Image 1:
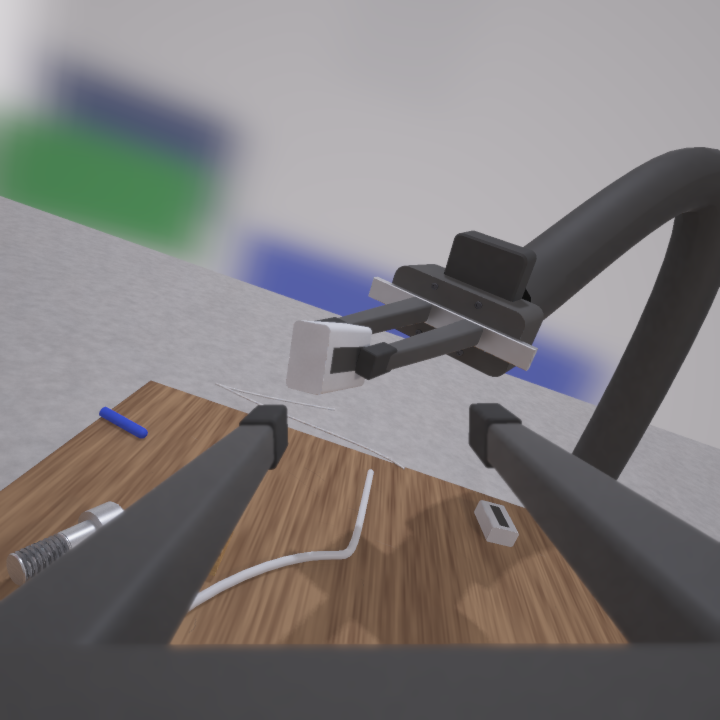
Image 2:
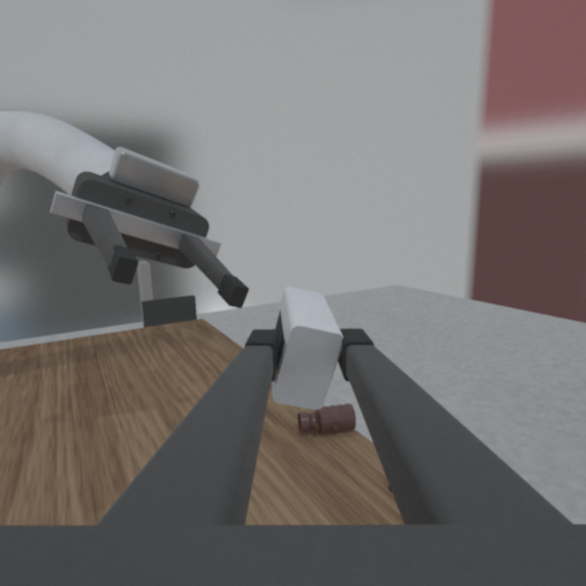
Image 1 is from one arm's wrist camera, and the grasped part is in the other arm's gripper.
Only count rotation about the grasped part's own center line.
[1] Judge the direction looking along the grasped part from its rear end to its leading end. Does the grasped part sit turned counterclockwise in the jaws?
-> no
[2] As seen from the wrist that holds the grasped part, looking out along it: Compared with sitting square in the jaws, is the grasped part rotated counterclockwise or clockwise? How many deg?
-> 15° clockwise
